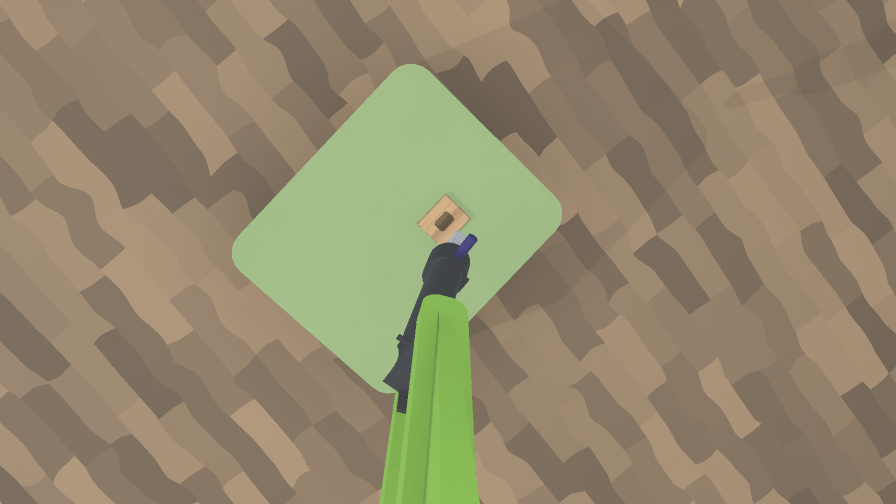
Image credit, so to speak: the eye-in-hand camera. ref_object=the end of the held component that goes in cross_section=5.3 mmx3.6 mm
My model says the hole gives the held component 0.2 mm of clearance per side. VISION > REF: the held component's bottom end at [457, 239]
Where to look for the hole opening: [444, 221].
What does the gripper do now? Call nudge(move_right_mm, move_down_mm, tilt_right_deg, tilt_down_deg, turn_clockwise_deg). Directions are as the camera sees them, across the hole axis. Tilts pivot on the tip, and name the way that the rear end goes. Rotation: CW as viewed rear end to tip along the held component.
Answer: nudge(-1.5, -2.9, 15, -15, 9)
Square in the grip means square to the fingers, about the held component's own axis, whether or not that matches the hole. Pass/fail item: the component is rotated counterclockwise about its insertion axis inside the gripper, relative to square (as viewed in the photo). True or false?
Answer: False
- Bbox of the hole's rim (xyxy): [433, 210, 455, 232]
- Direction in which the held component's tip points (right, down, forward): [0.15, -0.40, 0.90]
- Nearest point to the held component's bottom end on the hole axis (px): [452, 229]
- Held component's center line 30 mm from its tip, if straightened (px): [471, 255]
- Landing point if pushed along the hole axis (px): [449, 230]
